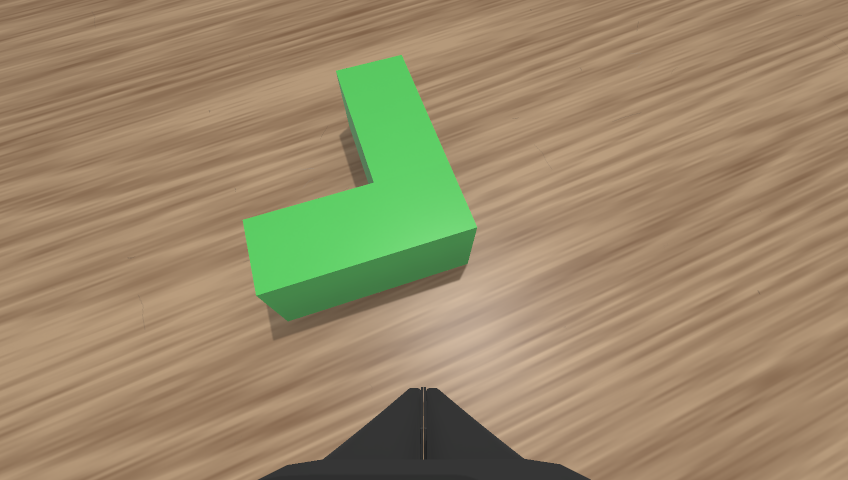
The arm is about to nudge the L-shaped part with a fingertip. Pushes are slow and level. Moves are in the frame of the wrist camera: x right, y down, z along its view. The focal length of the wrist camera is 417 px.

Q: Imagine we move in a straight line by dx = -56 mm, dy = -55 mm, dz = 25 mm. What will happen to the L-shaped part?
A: It slides, and turns clockwise by about 35° (seen from above).
